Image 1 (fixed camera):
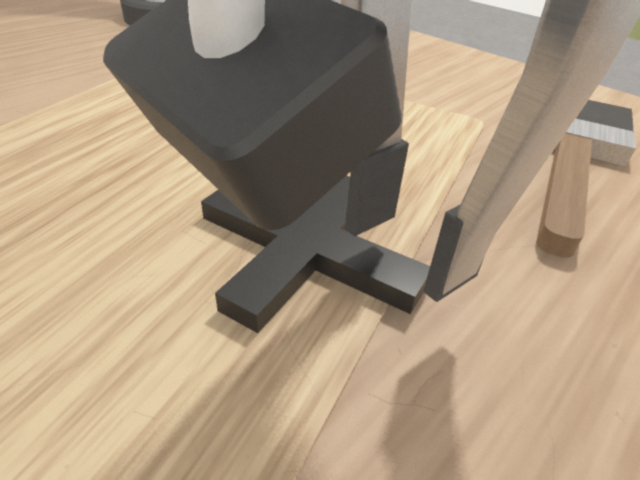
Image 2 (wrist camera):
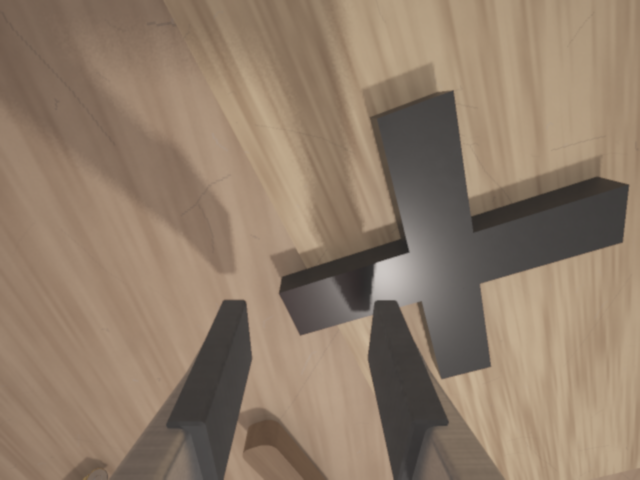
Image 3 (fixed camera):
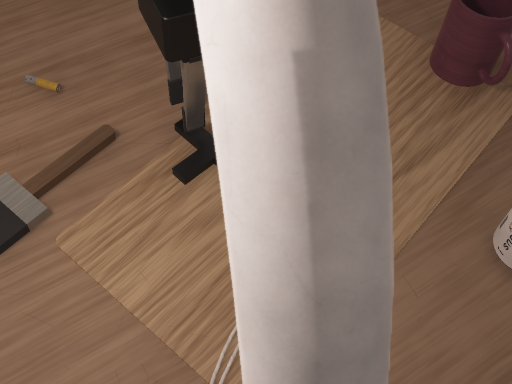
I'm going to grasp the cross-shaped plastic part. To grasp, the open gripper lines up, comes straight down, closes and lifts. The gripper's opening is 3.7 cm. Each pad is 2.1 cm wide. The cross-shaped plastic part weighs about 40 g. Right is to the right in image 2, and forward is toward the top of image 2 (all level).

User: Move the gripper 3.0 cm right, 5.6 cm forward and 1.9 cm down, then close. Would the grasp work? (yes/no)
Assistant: yes

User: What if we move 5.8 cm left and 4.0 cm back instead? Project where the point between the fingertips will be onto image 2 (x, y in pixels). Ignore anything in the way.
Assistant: (151, 419)

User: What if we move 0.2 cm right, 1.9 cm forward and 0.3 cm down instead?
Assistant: (317, 273)

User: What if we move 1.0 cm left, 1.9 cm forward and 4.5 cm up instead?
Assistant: (233, 454)

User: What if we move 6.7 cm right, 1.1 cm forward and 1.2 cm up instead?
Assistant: (568, 326)

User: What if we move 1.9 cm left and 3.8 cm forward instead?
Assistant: (233, 216)

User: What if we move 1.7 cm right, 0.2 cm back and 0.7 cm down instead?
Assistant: (359, 319)
